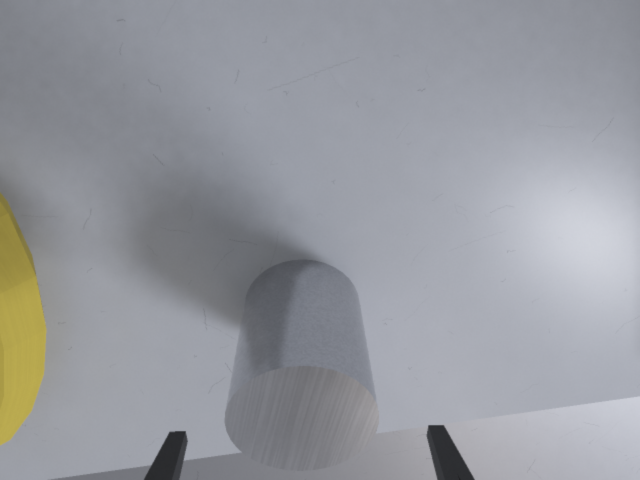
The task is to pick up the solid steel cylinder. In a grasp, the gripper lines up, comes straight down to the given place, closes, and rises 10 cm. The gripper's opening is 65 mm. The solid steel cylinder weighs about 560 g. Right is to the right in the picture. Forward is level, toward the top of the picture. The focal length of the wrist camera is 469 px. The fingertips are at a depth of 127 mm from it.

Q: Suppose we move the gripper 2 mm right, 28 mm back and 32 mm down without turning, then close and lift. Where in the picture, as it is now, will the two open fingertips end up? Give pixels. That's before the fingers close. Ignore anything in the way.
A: [222, 412] and [404, 408]

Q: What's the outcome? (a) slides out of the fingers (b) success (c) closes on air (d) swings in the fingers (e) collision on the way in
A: c

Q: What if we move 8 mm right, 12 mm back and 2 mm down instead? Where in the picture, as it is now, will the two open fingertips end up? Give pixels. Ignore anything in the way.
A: [222, 457] and [449, 451]

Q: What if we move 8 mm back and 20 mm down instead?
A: [203, 397] and [410, 392]
